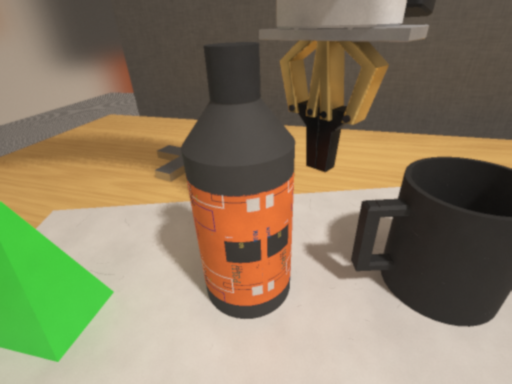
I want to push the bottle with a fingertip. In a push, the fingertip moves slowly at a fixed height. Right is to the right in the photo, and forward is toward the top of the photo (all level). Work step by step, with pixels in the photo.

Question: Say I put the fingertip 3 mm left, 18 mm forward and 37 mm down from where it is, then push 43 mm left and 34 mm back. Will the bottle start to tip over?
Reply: Center of mass: (243, 211)
Path: (308, 197) to (257, 223)
The push is 54 mm up, and the edge of the base is 34 mm past the center of mass.
Tipping takes table friction over about 0.6, and most tables have less.
Answer: No
